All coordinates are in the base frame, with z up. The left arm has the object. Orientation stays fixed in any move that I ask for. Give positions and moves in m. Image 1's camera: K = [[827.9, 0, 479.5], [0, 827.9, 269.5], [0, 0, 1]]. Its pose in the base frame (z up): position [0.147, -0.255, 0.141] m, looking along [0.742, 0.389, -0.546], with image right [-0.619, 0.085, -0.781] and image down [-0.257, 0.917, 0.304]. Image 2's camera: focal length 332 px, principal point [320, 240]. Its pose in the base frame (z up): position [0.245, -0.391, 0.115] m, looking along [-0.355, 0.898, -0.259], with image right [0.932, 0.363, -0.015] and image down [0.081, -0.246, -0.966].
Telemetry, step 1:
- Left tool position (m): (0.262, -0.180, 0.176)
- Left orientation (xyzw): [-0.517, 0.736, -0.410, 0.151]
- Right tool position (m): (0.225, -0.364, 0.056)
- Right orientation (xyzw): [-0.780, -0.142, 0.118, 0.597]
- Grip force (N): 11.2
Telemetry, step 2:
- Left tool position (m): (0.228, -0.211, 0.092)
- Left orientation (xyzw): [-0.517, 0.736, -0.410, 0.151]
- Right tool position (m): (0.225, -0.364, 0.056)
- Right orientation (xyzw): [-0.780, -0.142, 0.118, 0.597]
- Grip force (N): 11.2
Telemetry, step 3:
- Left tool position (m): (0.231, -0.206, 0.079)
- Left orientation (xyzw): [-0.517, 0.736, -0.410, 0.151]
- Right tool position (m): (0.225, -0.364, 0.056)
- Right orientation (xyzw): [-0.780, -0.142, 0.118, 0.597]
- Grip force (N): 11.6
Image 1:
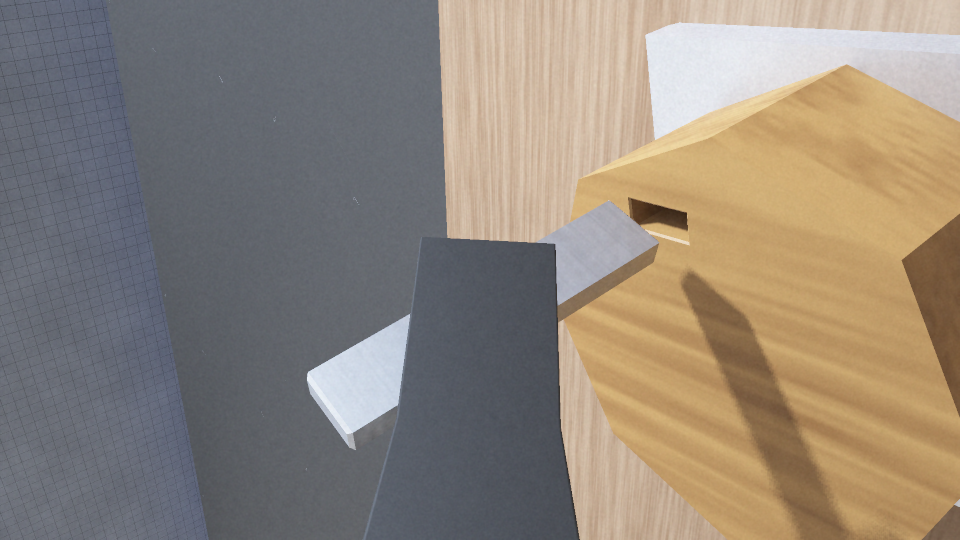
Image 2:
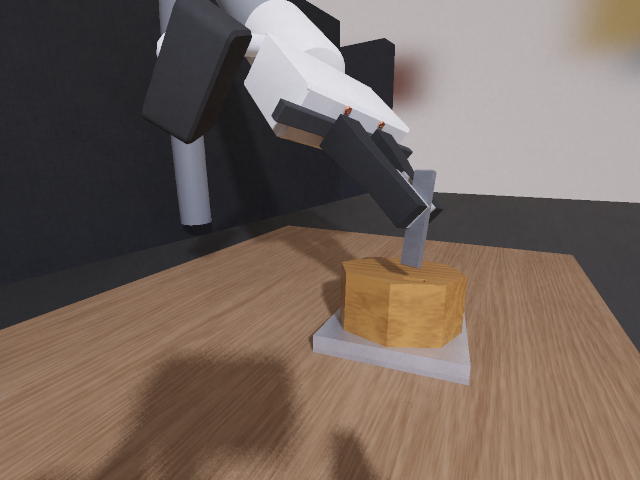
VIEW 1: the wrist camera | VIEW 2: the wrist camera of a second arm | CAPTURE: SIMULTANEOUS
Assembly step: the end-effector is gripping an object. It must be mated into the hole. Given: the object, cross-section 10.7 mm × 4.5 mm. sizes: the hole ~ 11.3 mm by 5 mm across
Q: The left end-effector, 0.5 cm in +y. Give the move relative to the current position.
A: (0.000, 0.005, 0.000)
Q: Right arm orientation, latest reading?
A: [-0.780, -0.142, 0.118, 0.597]
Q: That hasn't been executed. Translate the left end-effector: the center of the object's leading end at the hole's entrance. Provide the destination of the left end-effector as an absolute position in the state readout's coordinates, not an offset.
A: (0.233, -0.205, 0.071)
